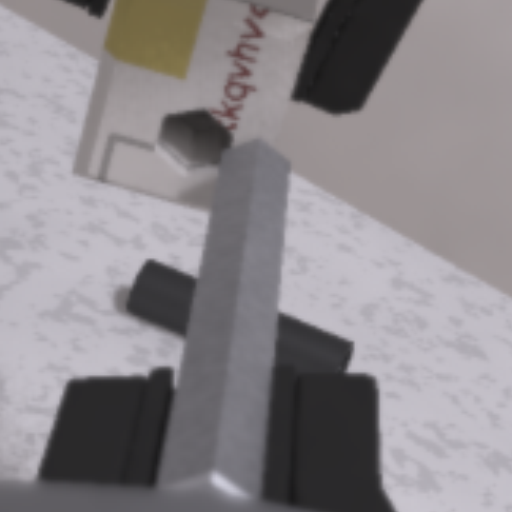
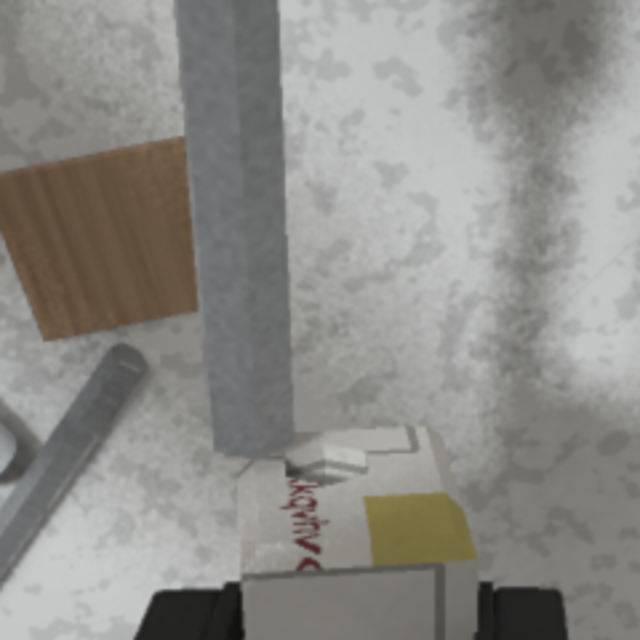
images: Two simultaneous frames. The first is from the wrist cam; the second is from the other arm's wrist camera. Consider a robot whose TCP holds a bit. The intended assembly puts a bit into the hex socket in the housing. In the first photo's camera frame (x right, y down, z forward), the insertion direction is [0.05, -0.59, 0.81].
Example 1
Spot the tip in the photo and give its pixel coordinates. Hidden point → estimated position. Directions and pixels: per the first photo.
[253, 173]

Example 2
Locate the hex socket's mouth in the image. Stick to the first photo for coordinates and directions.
[194, 143]

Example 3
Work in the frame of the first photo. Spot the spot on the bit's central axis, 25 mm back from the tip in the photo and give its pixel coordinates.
[240, 266]

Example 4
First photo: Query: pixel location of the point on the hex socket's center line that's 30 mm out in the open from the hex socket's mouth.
[148, 322]

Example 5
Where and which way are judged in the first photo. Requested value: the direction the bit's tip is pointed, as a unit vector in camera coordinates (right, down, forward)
[-0.02, -0.40, 0.92]

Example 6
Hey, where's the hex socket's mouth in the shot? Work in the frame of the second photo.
[327, 464]

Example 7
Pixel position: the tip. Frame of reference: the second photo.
[251, 436]

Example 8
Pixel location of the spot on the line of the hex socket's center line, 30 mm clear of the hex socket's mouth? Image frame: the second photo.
[313, 102]

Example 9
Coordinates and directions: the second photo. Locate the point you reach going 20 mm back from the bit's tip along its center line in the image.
[238, 223]

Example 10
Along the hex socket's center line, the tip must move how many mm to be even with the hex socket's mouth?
3.1 mm

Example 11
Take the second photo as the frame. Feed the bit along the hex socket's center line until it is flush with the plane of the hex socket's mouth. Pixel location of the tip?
[253, 470]

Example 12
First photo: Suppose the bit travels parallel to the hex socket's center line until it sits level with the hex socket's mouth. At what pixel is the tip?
[257, 157]

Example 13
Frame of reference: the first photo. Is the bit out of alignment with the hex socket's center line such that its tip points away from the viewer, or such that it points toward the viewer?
away

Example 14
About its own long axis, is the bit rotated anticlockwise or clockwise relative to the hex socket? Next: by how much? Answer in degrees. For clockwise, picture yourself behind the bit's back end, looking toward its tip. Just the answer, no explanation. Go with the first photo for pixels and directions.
anticlockwise, 7 degrees
